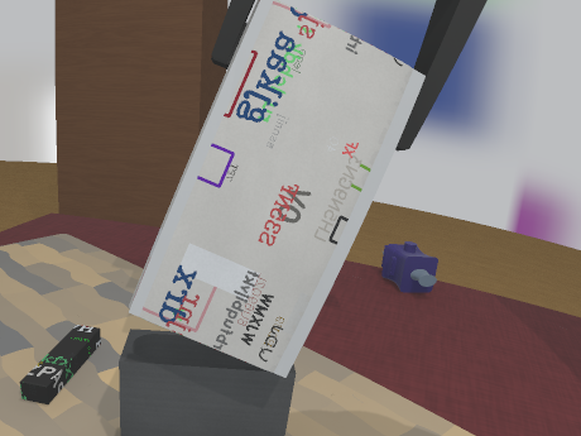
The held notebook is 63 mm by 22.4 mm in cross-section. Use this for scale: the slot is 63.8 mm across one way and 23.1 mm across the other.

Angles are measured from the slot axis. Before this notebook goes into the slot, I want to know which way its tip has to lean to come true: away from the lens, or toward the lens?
Away from the lens
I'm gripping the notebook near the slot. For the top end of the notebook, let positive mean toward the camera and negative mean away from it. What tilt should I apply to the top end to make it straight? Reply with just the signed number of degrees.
9
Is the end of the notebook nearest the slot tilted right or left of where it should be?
left
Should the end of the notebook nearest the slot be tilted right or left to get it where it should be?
right
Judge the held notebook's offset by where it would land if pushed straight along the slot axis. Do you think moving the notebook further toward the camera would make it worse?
Yes
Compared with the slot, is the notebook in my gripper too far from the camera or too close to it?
It's too close to the camera.
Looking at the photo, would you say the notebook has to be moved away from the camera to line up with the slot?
Yes
